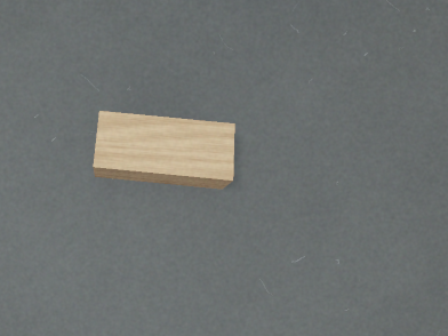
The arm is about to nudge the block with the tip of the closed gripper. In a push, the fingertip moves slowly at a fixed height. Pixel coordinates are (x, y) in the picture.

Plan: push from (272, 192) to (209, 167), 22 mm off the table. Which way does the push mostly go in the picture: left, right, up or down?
left

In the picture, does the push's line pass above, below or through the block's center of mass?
Through it

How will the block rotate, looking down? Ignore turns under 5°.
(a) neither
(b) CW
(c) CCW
a
